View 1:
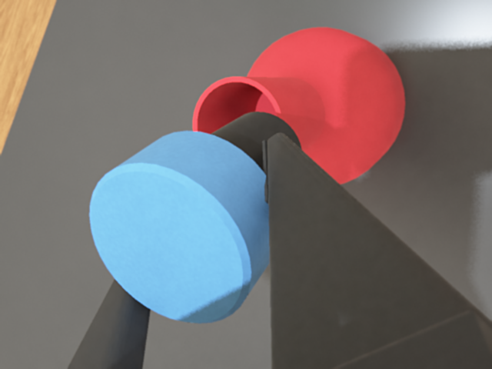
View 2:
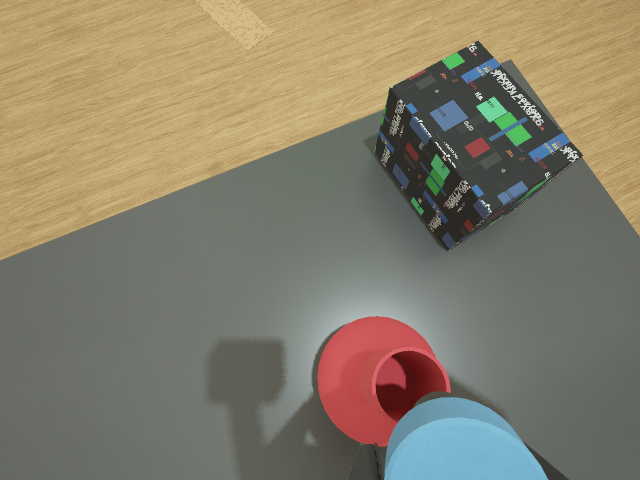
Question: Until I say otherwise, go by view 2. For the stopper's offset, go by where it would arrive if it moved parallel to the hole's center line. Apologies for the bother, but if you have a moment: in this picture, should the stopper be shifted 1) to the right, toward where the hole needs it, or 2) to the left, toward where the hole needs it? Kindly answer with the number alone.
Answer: 2

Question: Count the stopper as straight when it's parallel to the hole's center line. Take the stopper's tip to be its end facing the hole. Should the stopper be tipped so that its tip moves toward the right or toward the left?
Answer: Its tip should move toward the left.

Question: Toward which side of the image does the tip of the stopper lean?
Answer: Right

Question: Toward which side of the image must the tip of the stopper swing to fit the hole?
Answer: Left

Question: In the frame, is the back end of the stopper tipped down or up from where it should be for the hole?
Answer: down

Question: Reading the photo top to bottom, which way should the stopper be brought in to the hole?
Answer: Toward the top
